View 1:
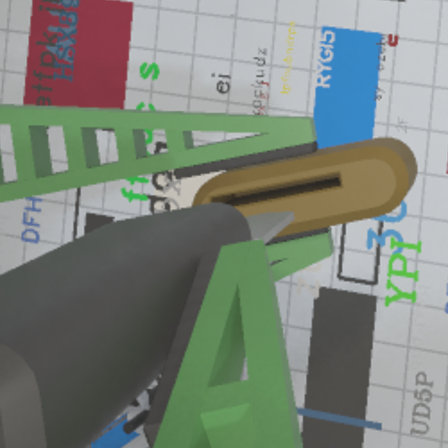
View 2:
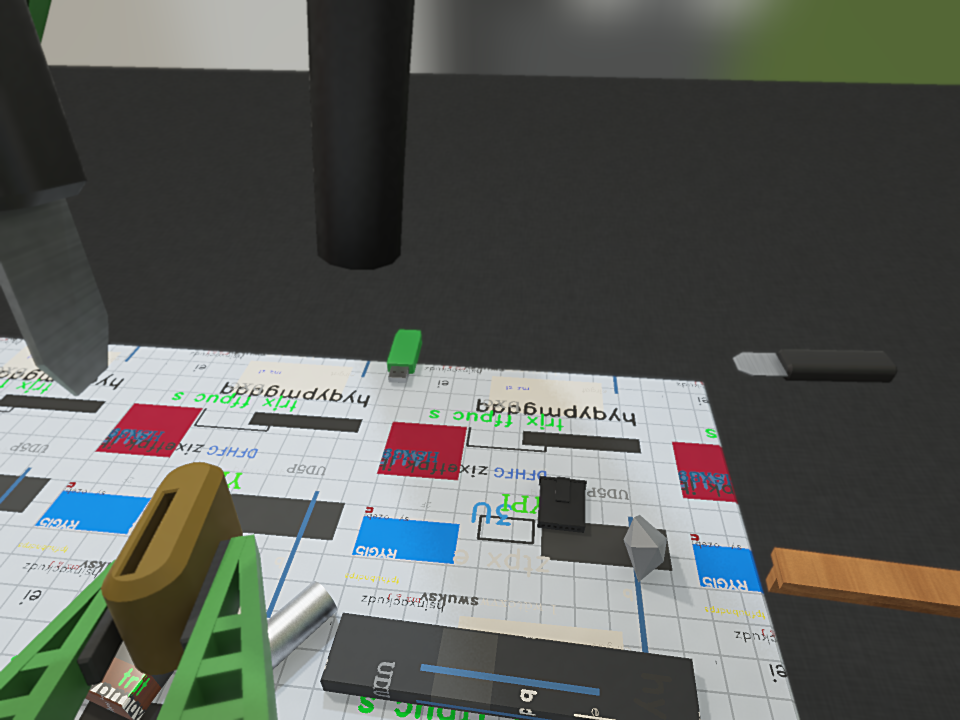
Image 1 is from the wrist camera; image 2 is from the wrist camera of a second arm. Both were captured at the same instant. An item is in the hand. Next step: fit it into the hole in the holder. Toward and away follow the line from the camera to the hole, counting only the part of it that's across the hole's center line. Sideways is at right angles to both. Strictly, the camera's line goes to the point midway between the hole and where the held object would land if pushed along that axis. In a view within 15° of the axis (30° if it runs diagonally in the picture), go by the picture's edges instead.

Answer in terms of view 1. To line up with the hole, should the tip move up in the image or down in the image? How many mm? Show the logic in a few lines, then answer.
Tip at (232, 221), hole at (275, 192)
Gap along the axis ≈ 31.5 mm
Pushed straight in, it lands at (275, 192)
Its miss has a component of 0.0 px down in the image
Scale that way ≈ 5.18 px/mm
Offset = 0.0 / 5.18 = 0.0 mm
Answer: 0.0 mm

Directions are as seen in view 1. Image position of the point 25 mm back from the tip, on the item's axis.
(186, 252)

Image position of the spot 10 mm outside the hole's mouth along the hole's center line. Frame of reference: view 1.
(263, 200)

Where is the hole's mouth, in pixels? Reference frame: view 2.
(150, 527)

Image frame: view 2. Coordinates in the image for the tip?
(92, 381)

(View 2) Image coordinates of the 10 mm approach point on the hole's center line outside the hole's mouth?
(133, 484)

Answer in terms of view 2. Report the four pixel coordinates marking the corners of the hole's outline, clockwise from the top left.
(163, 491), (176, 489), (133, 571), (117, 574)

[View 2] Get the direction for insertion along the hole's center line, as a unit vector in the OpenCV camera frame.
[0.10, 0.91, 0.39]

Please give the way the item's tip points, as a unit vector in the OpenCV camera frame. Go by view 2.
[0.10, 0.91, 0.39]

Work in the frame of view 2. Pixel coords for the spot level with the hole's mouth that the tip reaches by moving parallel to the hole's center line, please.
(150, 527)

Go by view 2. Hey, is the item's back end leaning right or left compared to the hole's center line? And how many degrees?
0 degrees
